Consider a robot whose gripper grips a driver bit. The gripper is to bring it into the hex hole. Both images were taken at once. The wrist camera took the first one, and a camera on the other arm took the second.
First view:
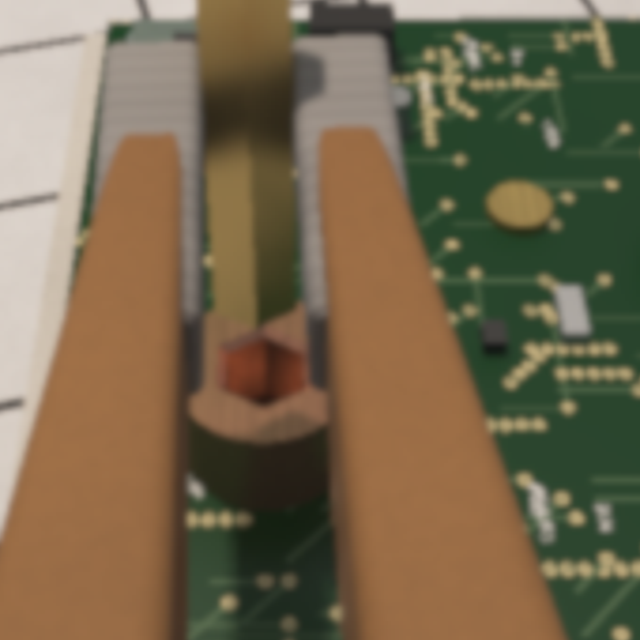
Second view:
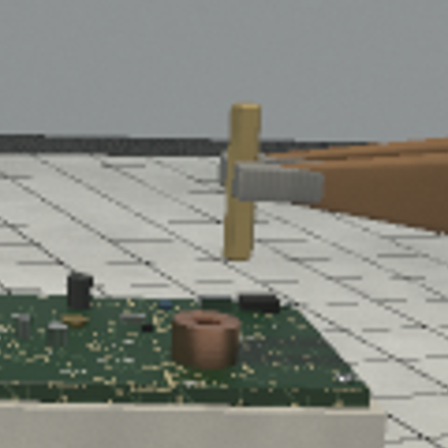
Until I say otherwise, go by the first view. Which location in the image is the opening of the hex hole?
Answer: (264, 366)
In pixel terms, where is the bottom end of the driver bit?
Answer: (255, 298)
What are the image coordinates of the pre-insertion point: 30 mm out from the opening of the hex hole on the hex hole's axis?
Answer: (257, 113)
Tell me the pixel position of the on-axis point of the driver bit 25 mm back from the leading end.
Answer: (245, 47)
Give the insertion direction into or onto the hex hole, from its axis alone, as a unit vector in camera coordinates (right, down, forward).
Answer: [0.01, 0.77, 0.63]
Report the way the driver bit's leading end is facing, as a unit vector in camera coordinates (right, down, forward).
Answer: [0.02, 0.79, 0.61]
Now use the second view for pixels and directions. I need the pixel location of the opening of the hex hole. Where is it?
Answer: (206, 319)
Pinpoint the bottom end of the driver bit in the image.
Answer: (237, 258)
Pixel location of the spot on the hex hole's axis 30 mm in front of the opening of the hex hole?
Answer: (217, 197)
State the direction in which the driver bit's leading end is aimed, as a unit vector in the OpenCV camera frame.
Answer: [-0.06, 0.92, 0.39]
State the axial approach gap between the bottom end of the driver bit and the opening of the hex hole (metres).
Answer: 0.0157 m
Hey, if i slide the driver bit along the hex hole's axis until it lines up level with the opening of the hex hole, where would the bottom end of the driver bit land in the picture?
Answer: (231, 321)
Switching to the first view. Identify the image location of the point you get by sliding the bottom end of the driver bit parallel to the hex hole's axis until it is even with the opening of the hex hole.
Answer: (259, 421)
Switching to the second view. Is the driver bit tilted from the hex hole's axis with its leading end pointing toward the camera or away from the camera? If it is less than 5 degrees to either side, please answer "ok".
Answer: ok
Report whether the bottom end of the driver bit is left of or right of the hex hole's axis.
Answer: right
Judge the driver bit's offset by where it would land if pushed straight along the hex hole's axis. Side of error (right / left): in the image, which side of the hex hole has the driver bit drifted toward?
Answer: Right
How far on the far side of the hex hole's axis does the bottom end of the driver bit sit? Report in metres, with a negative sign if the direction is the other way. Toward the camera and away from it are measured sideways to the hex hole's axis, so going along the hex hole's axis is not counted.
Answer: 0.0009
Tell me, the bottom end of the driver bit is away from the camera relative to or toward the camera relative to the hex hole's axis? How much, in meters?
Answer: away, 0.0009 m
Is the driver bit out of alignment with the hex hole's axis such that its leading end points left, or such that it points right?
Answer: right
